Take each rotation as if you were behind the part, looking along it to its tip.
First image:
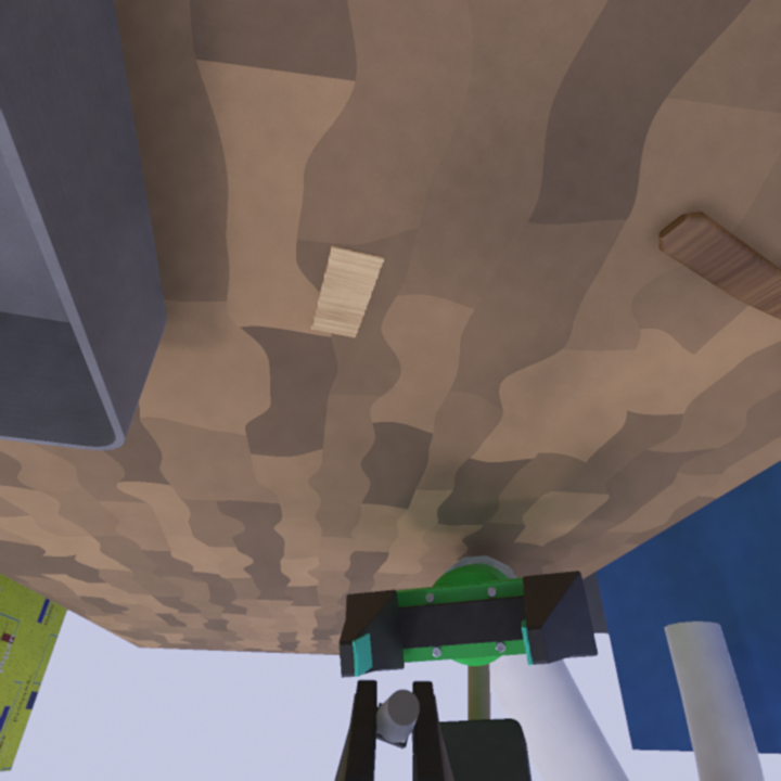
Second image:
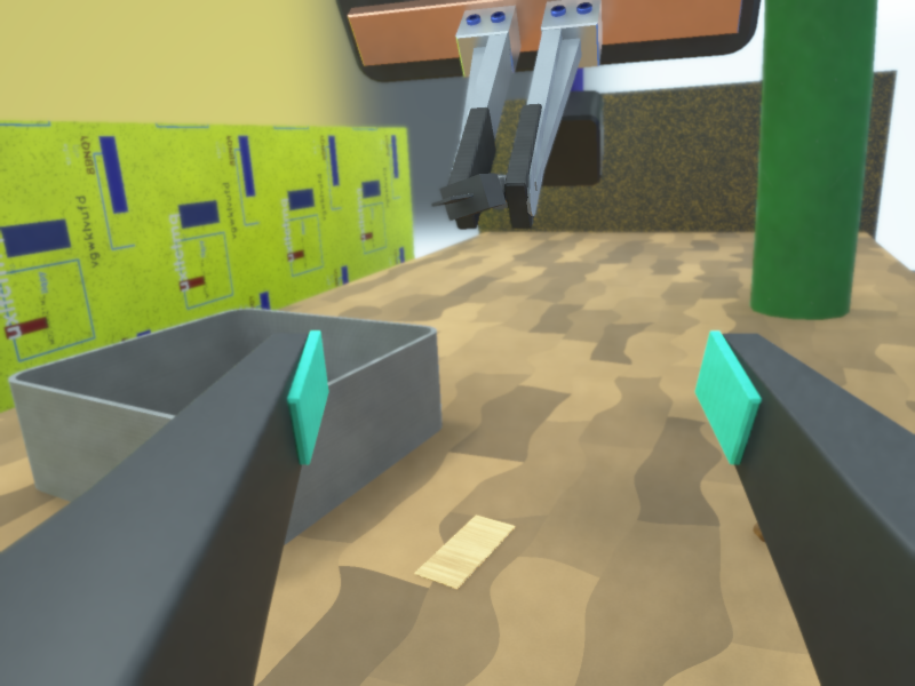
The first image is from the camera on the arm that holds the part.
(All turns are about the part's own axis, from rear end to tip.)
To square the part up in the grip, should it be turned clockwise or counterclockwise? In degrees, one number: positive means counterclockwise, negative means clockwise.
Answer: 17

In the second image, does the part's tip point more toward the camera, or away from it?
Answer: Toward
